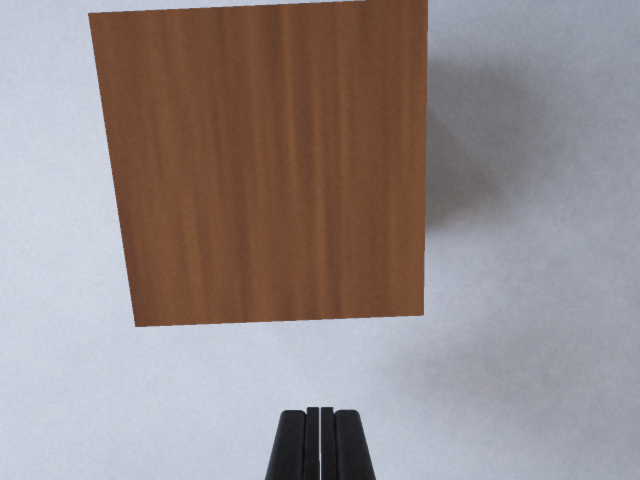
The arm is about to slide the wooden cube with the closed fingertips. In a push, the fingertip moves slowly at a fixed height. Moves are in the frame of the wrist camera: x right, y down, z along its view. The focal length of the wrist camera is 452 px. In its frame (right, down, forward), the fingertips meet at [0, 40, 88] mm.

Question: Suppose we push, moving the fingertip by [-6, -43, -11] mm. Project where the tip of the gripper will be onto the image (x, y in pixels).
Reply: [285, 223]

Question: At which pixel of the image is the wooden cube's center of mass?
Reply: [281, 164]

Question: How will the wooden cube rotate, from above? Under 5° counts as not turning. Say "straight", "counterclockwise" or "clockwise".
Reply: straight
